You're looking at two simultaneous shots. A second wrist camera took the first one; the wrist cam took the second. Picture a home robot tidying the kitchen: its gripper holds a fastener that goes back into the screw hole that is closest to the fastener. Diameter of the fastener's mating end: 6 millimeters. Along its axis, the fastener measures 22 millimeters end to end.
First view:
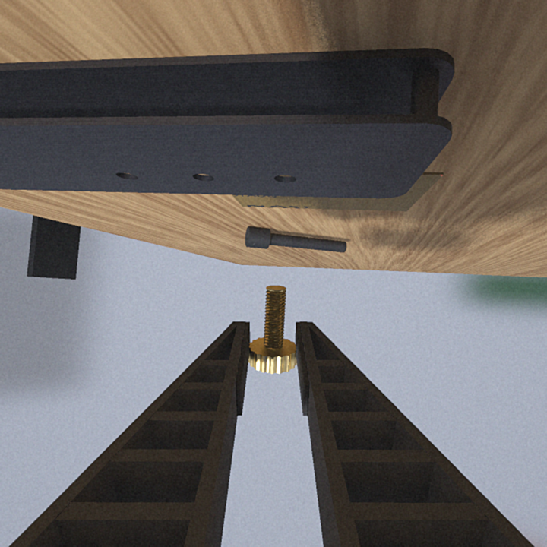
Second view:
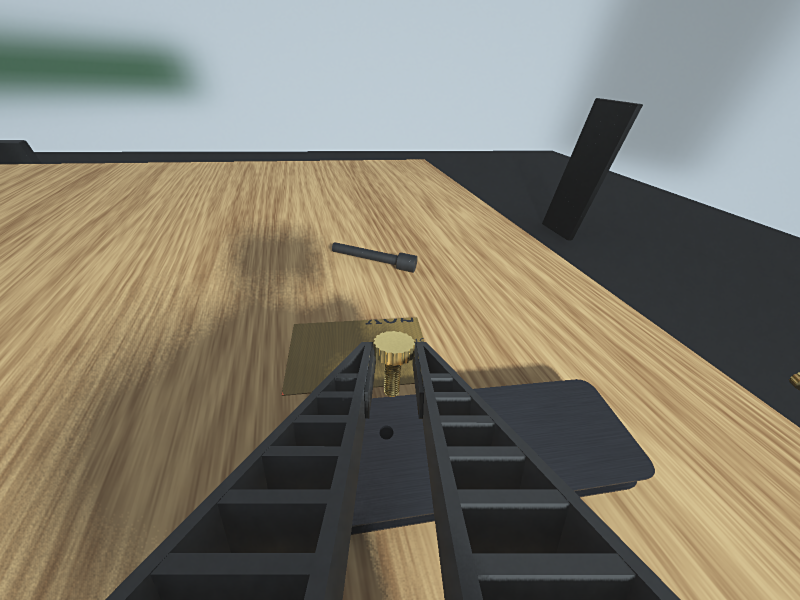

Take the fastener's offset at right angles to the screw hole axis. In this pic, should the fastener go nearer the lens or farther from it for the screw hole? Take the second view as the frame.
Nearer
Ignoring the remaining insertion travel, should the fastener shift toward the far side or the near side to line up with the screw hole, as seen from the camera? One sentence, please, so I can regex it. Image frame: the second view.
It should shift toward the near side.
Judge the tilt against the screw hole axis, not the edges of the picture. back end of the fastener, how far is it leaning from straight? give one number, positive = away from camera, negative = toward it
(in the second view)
+16°
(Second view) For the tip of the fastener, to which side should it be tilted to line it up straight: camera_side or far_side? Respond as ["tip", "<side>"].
["tip", "far_side"]
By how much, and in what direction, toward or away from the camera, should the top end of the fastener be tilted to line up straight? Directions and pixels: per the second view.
16° toward the camera
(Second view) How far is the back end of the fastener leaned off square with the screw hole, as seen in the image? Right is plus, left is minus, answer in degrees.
-2°
